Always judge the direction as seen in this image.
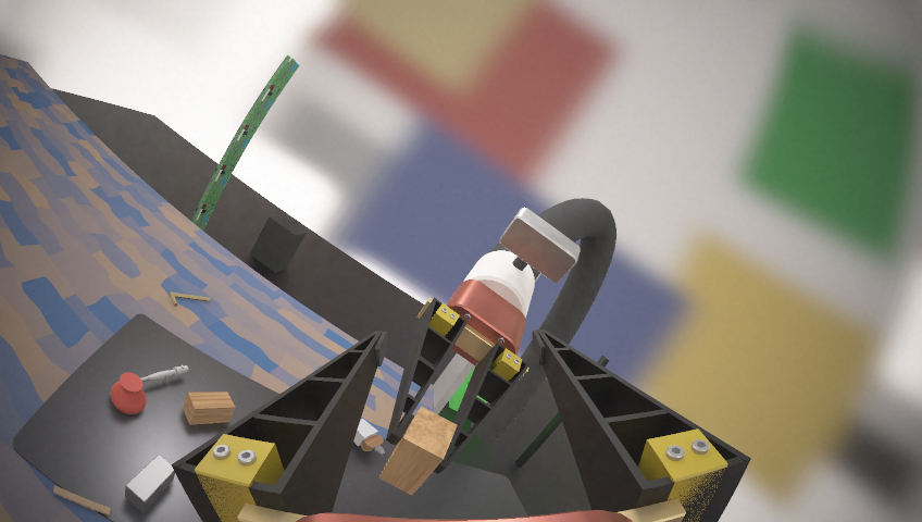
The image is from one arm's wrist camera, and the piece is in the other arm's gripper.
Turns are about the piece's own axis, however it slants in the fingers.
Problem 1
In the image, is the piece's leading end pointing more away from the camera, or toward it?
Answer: toward
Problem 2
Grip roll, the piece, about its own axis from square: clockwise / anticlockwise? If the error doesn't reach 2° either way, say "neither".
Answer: anticlockwise
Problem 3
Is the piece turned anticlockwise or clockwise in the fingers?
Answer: anticlockwise
